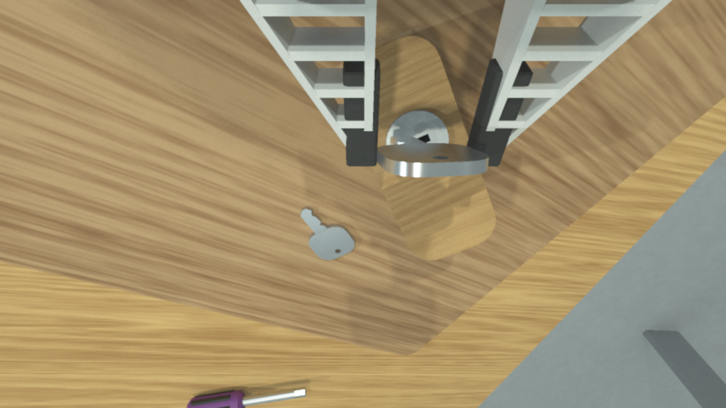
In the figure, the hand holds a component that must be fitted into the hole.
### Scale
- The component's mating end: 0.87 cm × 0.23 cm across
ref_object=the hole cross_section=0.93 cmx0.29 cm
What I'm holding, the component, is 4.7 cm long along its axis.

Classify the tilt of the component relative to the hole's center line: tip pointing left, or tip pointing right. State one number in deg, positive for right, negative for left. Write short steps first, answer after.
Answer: Tip at [397, 138]
30 mm back along its center line: [425, 155]
If it were straight, that would be at [408, 163]
The difference has a component of 17.1 px right
At about 3.66 px/mm, that's 17.1 / 3.66 = 4.7 mm
Its rear end leans asin(4.7 / 30) = 9° that way, so its tip points left
So: -9
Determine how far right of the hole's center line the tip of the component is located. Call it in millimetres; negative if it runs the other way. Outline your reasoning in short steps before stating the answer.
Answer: Tip at [397, 138], hole at [417, 142]
Gap along the axis ≈ 5.0 mm
Pushed straight in, it lands at [396, 135]
Its miss has a component of 21.2 px left
Scale that way ≈ 2.74 px/mm
Offset = 21.2 / 2.74 = 7.7 mm
So: -7.7
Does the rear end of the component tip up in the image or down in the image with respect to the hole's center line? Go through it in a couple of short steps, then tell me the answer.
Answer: Tip at [397, 138]
30 mm back along its center line: [425, 155]
If it were straight, that would be at [408, 163]
The difference has a component of 7.6 px up in the image
At about 3.54 px/mm, that's 7.6 / 3.54 = 2.1 mm
Its rear end leans asin(2.1 / 30) = 4° that way, so its tip points down in the image
So: up
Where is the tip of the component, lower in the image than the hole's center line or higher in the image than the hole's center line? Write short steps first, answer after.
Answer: Tip at [397, 138], hole at [417, 142]
Gap along the axis ≈ 5.0 mm
Pushed straight in, it lands at [396, 135]
Its miss has a component of 6.8 px up in the image
Scale that way ≈ 2.72 px/mm
Offset = 6.8 / 2.72 = 2.5 mm
So: higher
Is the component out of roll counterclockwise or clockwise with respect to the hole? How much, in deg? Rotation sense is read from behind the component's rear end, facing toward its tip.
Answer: 25° clockwise
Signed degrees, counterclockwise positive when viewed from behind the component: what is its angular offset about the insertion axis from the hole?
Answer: -25
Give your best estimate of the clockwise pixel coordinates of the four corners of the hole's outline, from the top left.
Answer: [404, 144], [427, 133], [430, 140], [407, 151]
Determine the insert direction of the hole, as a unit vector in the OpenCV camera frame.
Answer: [0.00, -0.39, 0.92]
